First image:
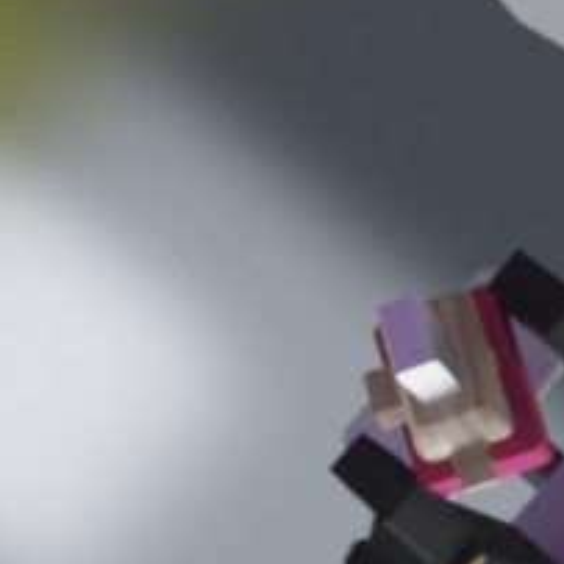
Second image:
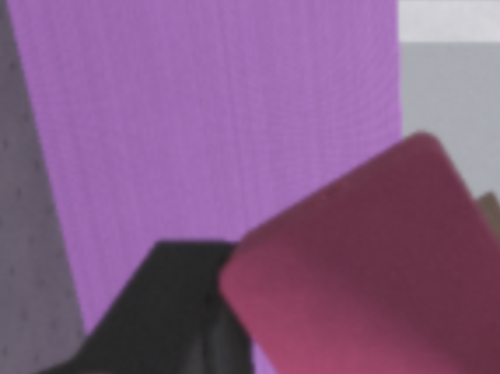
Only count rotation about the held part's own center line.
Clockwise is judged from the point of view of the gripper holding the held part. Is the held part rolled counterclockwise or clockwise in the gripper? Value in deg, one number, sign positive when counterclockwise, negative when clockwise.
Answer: 31
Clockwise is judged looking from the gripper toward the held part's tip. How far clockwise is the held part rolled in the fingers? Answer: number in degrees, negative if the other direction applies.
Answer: -31
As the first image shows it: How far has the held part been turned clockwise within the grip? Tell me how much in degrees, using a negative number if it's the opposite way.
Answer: 31
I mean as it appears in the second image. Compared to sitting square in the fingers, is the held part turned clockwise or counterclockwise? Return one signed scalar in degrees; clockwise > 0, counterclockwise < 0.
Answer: -31
